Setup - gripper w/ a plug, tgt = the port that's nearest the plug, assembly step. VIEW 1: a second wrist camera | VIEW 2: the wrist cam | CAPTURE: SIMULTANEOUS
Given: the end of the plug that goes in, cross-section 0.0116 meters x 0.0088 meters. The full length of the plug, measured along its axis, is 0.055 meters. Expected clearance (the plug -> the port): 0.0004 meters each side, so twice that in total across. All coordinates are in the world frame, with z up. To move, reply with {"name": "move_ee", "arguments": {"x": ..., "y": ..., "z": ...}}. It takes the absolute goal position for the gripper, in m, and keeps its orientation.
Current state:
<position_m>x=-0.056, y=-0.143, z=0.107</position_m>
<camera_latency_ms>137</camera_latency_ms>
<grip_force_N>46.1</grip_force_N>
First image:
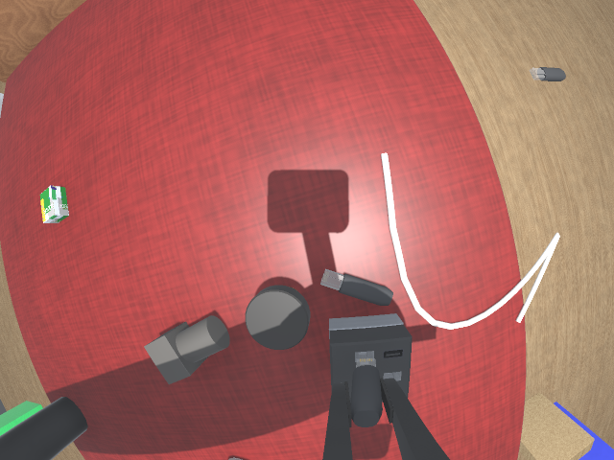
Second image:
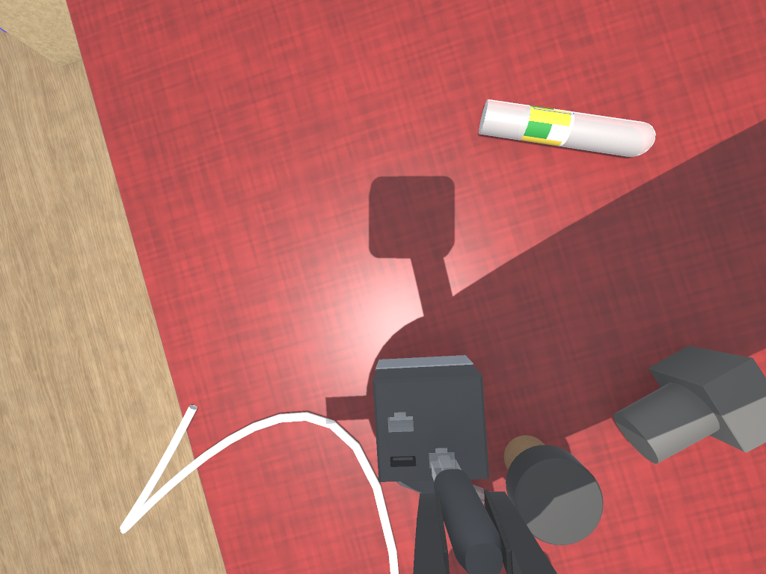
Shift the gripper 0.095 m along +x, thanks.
{"name": "move_ee", "arguments": {"x": 0.039, "y": -0.143, "z": 0.107}}
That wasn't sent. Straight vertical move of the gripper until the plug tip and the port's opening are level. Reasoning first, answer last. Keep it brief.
Now at x=-0.056, y=-0.143, z=0.107
Move by x=0.000, y=0.000, z=-0.008
x: -0.056 + 0.000 = -0.056
y: -0.143 + 0.000 = -0.143
z: 0.107 - 0.008 = 0.099
So: {"name": "move_ee", "arguments": {"x": -0.056, "y": -0.143, "z": 0.099}}
